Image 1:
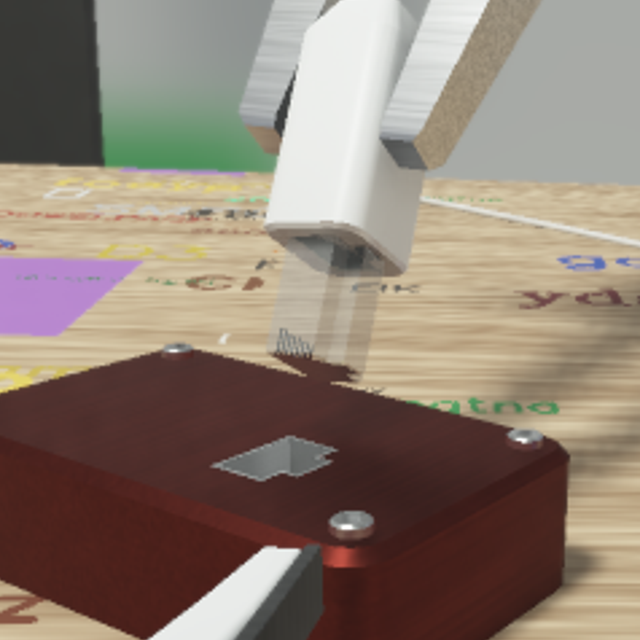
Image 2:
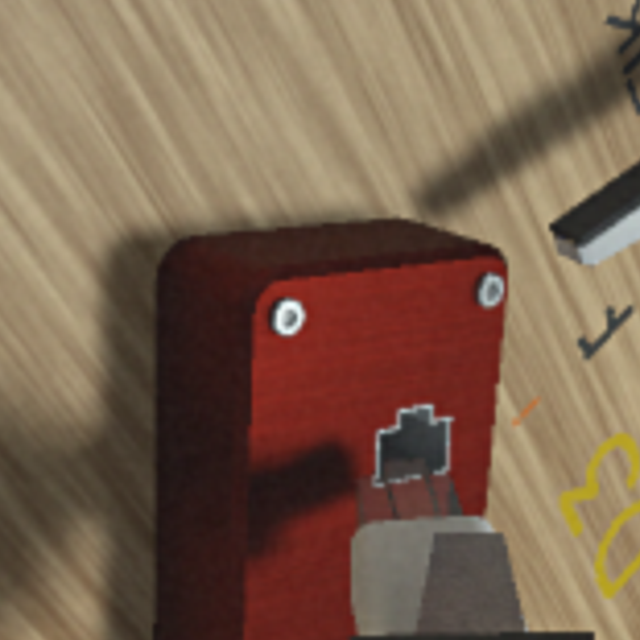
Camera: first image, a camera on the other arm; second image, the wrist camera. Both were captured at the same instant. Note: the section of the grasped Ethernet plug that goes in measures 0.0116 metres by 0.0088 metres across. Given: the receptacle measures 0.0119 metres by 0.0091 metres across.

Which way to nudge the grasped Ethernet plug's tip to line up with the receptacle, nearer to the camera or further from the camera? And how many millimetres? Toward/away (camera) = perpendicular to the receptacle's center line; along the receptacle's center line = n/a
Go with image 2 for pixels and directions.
further, 6.9 mm
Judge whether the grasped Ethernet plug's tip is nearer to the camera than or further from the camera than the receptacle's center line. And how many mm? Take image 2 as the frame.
nearer, 6.9 mm
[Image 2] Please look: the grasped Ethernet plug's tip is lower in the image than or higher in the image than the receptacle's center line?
lower
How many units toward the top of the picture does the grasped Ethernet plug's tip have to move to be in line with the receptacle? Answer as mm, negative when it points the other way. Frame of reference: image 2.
5.8
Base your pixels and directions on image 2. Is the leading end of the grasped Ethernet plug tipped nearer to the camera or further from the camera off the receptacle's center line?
further
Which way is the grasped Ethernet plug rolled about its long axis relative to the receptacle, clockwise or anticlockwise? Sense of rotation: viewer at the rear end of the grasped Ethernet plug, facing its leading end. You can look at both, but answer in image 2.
anticlockwise
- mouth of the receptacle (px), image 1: (276, 457)
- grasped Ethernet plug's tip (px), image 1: (314, 368)
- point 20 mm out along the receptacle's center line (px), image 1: (272, 289)
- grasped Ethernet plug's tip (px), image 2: (402, 497)
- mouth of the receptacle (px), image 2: (412, 451)
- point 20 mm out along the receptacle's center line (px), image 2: (519, 499)
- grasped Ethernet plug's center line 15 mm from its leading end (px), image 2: (421, 565)
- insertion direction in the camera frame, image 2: [-0.67, -0.37, 0.65]
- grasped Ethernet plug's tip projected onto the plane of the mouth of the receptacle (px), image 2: (359, 476)
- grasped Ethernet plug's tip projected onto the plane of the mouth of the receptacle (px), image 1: (315, 434)
